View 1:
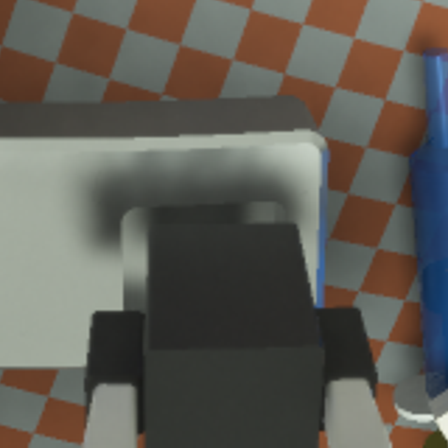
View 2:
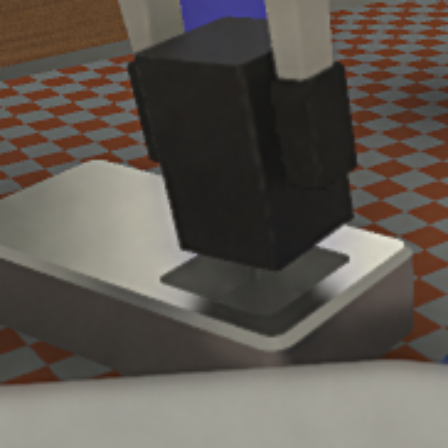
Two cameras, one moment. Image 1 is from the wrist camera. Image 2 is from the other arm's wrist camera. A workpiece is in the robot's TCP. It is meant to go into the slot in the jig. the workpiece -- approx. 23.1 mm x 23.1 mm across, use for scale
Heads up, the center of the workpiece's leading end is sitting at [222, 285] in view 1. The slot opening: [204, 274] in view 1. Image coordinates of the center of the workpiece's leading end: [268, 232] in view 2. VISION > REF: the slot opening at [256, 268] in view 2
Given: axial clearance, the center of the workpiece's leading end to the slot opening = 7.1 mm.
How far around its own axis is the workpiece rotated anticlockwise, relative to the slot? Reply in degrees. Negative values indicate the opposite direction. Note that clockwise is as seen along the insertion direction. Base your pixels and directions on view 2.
0
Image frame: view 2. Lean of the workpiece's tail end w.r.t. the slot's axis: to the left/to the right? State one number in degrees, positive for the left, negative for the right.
5
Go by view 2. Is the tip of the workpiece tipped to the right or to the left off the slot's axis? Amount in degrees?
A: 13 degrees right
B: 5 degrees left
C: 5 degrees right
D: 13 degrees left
C
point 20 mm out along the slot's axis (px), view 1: [218, 336]
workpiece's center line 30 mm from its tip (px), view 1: [231, 395]
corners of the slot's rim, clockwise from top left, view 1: [121, 207], [286, 200], [282, 334], [124, 343]
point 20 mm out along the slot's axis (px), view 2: [246, 166]
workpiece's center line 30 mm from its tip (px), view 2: [237, 68]
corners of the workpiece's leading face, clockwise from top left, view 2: [176, 249], [259, 198], [357, 216], [278, 272]
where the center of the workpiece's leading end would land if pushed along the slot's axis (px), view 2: [271, 267]
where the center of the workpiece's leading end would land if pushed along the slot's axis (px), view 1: [217, 264]
